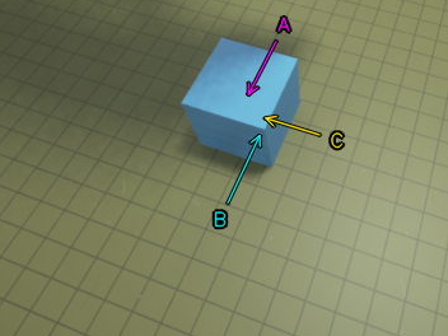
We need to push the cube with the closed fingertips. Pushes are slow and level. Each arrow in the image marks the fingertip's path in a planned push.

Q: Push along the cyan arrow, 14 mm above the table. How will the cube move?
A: It slides, and turns counterclockwise by about 20° (seen from above).
